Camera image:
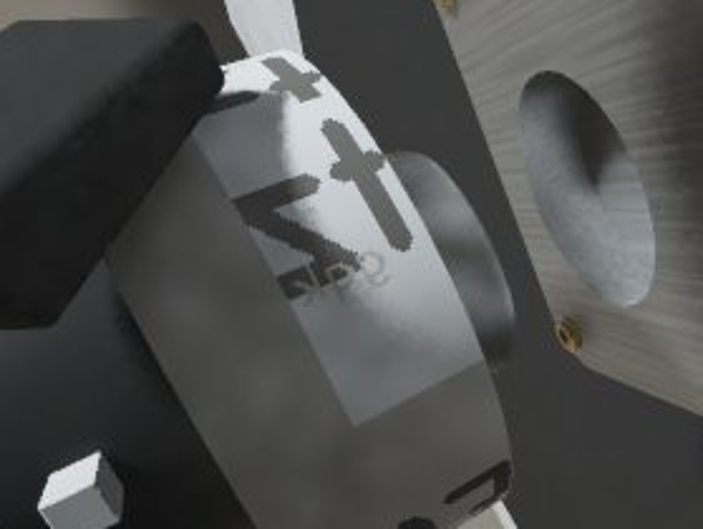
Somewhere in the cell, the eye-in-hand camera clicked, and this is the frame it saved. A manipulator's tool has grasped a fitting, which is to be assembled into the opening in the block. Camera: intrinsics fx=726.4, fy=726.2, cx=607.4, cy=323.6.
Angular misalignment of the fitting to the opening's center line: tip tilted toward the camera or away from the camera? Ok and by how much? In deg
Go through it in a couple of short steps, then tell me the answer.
Tip at (455, 260)
30 mm back along its center line: (159, 394)
If it were straight, that would be at (158, 389)
The difference has a component of 2.7 px toward the camera
At about 1.71 px/mm, that's 2.7 / 1.71 = 1.6 mm
Its back end leans asin(1.6 / 30) = 3° that way, so its tip points away from the camera
Answer: Away, 3°

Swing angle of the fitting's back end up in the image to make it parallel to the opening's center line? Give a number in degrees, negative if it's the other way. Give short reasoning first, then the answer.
Tip at (455, 260)
30 mm back along its center line: (159, 394)
If it were straight, that would be at (158, 389)
The difference has a component of 4.9 px down in the image
At about 11.32 px/mm, that's 4.9 / 11.32 = 0.4 mm
Its back end leans asin(0.4 / 30) = 1° that way, so its tip points up in the image
Answer: 1

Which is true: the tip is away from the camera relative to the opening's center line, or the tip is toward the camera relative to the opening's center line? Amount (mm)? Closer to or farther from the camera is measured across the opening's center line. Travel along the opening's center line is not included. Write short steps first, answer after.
Tip at (455, 260), opening at (580, 194)
Gap along the axis ≈ 14.9 mm
Pushed straight in, it lands at (572, 209)
Its miss has a component of 13.2 px away from the camera
Scale that way ≈ 3.72 px/mm
Offset = 13.2 / 3.72 = 3.5 mm
Answer: Away, 3.5 mm

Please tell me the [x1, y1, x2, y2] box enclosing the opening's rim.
[518, 70, 654, 305]

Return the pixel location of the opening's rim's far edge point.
(539, 213)

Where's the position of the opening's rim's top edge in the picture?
(530, 77)

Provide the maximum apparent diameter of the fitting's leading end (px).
227 px

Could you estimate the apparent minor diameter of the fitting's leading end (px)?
68 px

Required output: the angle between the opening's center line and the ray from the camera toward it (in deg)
65°

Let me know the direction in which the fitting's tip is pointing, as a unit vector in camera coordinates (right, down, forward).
[0.79, -0.44, 0.43]
